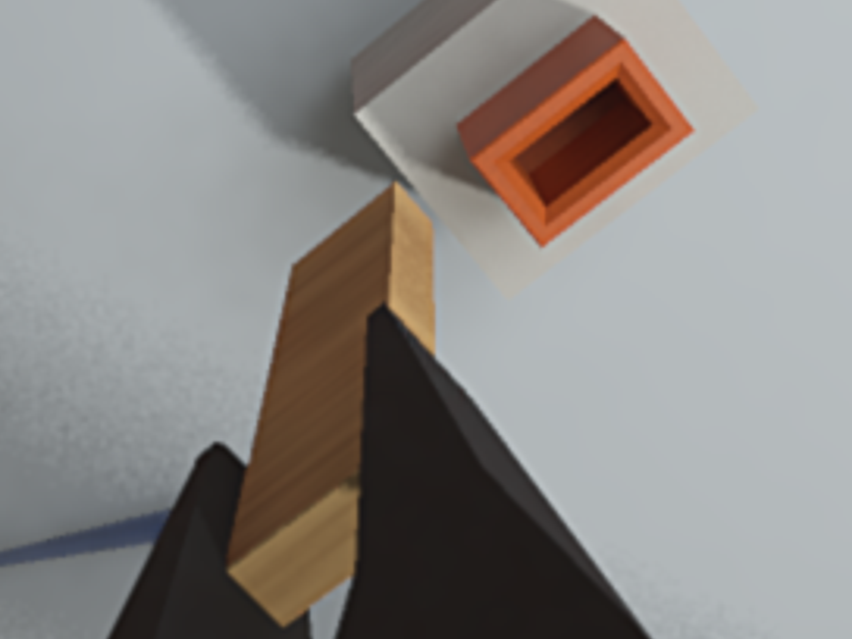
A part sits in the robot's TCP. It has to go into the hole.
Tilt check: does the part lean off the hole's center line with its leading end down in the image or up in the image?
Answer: up
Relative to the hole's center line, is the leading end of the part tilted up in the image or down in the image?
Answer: up
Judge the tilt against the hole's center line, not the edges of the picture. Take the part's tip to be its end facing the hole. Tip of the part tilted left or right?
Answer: Right
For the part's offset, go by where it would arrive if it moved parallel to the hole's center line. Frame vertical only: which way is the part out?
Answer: Toward the bottom
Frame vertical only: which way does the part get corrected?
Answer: Toward the top
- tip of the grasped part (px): (361, 243)
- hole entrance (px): (582, 145)
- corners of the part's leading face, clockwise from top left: (291, 264), (395, 180), (432, 222), (329, 305)
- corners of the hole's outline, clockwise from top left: (509, 163), (618, 78), (655, 127), (547, 211)
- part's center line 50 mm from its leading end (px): (343, 415)
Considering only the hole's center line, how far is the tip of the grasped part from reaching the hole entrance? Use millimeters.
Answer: Can't tell exactly from nearly end-on: roughly 7 to 30 mm. A side view would settle it.
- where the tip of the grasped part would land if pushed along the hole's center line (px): (358, 202)
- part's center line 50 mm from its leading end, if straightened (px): (371, 380)
